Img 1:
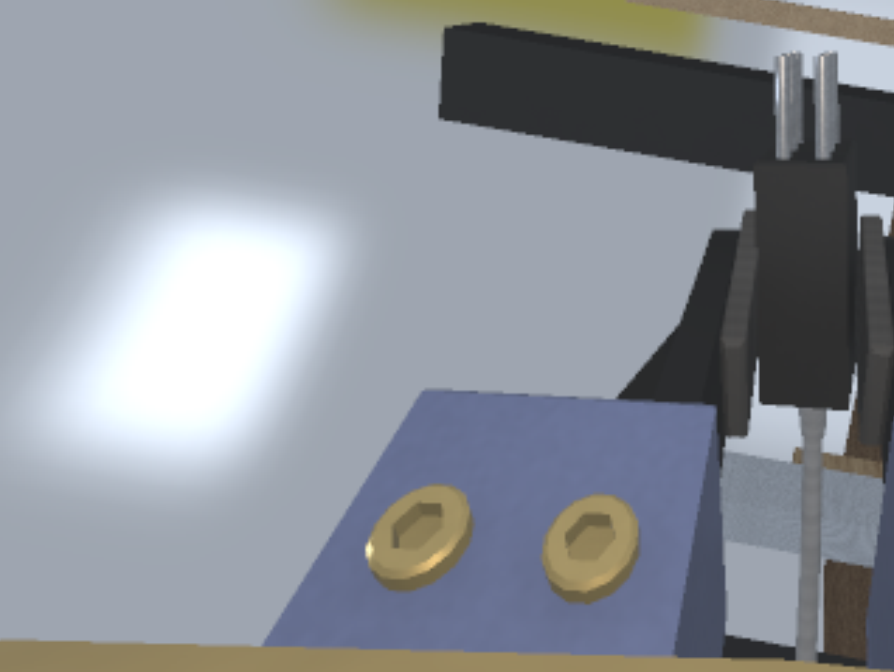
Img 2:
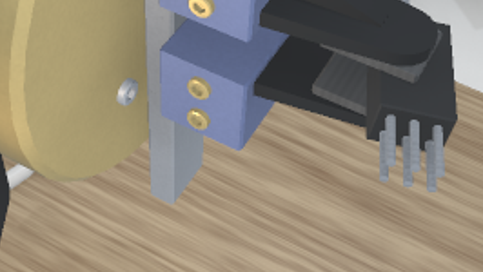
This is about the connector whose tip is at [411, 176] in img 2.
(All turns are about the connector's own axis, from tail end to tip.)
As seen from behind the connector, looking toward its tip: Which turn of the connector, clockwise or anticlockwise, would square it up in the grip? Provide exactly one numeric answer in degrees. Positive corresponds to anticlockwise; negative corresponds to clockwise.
-7

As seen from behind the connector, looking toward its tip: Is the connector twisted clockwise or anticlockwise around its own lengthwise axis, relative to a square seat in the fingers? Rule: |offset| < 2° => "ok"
anticlockwise
